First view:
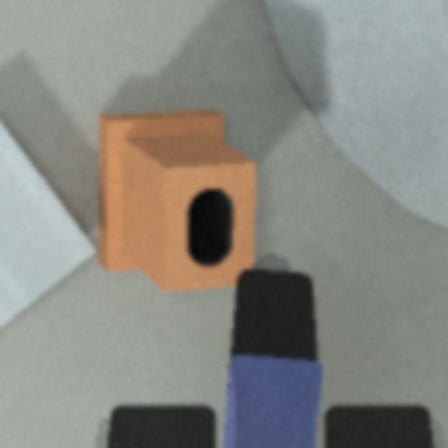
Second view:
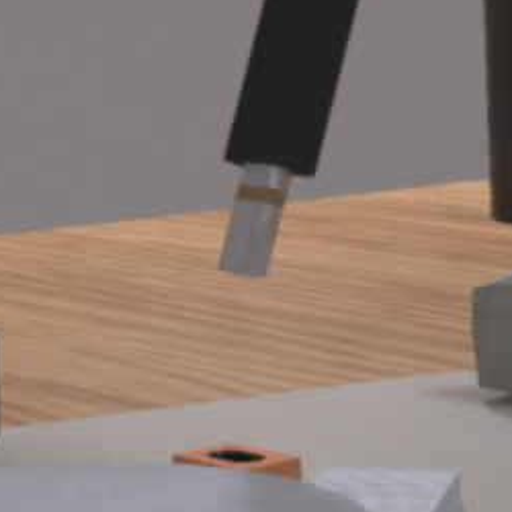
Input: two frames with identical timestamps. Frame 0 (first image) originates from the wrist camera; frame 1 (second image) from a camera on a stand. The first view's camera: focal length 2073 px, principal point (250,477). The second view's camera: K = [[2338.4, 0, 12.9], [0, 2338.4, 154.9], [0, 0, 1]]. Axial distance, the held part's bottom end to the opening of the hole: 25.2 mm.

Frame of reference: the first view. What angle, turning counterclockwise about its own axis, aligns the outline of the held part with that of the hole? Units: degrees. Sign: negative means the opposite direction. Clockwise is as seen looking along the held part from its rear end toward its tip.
3
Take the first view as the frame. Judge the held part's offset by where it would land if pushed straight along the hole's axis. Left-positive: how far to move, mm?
-2 mm
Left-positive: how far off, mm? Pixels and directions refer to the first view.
2 mm
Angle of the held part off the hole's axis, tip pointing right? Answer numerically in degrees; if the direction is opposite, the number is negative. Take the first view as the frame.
21
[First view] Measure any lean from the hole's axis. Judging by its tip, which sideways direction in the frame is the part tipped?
Right
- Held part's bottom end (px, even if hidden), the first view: (270,290)
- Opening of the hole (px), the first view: (210,227)
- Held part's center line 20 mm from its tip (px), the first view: (270,349)
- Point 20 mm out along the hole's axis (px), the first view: (273,275)
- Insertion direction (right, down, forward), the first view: [-0.36, -0.36, 0.86]
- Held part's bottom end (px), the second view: (241,273)
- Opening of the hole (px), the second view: (236,456)
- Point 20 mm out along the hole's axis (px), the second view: (230,313)
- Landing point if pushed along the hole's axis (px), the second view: (248,453)
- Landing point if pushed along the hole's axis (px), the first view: (190,229)
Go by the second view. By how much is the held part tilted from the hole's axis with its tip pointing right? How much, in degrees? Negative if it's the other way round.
-16
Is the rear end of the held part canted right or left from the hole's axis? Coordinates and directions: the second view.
Right
